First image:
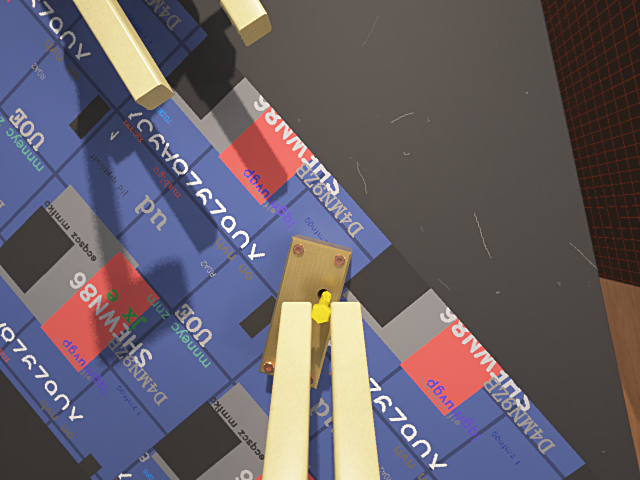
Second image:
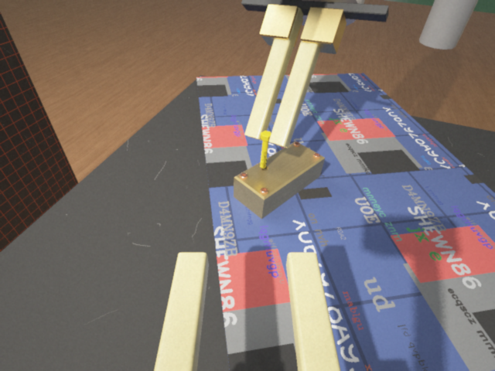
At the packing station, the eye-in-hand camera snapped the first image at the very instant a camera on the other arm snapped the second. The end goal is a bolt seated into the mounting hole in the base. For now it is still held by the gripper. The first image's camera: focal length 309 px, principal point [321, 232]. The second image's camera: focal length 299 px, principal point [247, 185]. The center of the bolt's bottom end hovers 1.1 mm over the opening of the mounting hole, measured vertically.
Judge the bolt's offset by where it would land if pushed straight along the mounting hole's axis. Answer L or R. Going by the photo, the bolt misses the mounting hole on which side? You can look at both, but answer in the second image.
L
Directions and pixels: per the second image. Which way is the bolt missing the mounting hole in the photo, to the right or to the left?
It's missing it to the left.
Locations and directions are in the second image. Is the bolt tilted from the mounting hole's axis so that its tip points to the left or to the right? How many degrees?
0°
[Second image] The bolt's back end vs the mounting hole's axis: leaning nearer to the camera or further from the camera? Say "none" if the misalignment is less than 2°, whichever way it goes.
none
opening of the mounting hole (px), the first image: [323, 294]
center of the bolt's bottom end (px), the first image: [326, 295]
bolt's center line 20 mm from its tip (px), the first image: [323, 306]
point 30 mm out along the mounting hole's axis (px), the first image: [317, 312]
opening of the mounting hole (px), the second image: [264, 168]
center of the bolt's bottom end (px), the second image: [263, 166]
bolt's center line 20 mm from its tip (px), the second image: [265, 146]
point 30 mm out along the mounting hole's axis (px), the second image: [268, 137]
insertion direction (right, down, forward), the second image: [-0.05, 0.73, 0.68]
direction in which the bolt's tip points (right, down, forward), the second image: [-0.05, 0.73, 0.68]
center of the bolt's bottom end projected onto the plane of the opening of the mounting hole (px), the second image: [262, 167]
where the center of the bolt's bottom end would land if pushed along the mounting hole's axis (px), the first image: [326, 295]
